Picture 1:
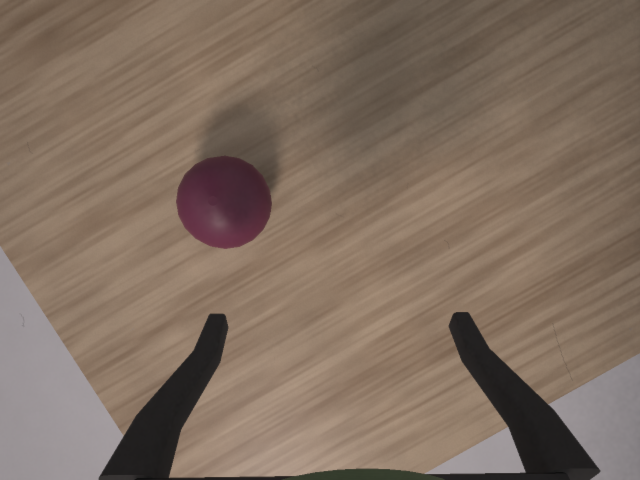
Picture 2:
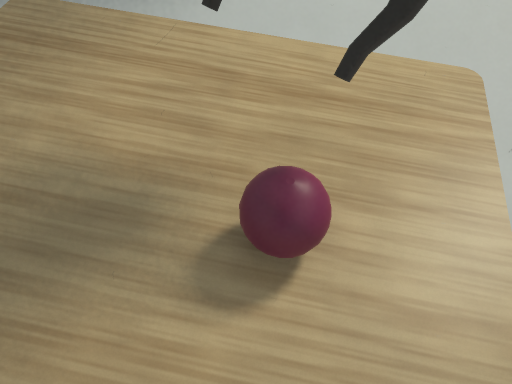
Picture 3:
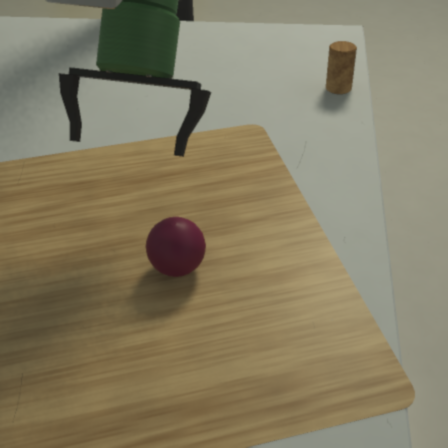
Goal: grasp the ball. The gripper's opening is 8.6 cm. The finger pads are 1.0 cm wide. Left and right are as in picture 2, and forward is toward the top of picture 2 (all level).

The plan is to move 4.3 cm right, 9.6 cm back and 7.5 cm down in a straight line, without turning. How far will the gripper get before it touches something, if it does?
About 10.4 cm
